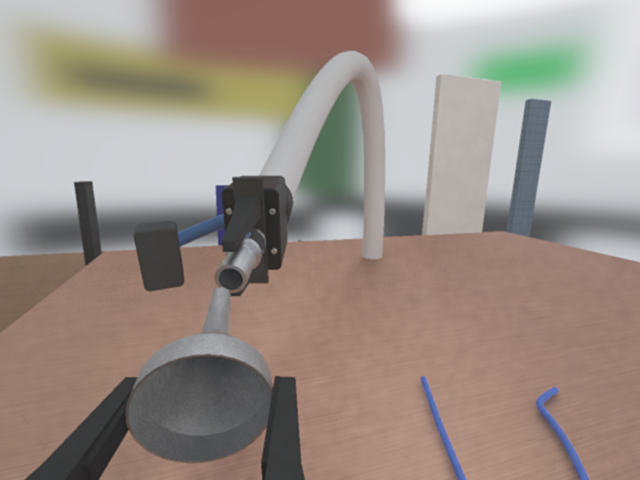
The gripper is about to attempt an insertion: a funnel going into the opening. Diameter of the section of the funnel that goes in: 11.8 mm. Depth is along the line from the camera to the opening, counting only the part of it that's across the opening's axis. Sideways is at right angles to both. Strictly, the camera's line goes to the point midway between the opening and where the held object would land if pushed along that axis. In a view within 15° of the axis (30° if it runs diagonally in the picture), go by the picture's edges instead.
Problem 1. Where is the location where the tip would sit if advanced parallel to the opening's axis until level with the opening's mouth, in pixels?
(228,282)
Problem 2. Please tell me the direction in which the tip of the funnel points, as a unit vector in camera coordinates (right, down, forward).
[-0.20, -0.34, 0.92]
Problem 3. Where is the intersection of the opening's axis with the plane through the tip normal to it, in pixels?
(224,291)
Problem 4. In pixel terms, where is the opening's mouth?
(230,279)
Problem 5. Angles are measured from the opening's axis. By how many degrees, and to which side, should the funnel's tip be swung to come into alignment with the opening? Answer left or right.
9 degrees, right
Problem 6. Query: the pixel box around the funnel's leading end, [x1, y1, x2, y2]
[212, 287, 230, 302]
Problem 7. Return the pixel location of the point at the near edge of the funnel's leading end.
(225,288)
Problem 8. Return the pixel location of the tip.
(221,295)
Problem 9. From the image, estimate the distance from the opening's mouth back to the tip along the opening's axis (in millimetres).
14.2 mm
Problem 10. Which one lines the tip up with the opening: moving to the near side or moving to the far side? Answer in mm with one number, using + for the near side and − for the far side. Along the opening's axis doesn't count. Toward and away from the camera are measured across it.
+2.8
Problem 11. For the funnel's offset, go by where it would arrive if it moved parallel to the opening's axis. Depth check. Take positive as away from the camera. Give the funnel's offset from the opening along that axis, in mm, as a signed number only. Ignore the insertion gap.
+2.8
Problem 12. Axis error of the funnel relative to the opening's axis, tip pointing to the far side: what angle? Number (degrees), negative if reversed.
+6
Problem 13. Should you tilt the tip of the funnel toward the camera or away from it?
toward
